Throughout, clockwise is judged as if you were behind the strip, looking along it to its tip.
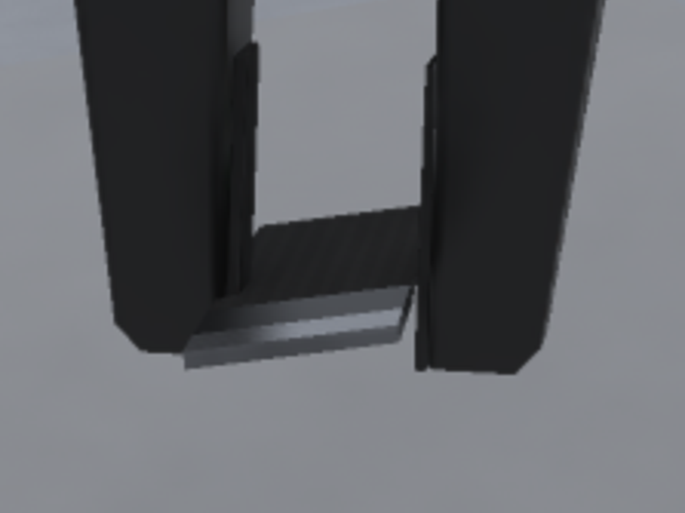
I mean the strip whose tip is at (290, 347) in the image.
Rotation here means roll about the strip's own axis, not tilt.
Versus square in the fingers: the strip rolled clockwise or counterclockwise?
clockwise
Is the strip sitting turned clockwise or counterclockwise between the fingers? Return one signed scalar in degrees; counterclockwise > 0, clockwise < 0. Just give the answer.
-10
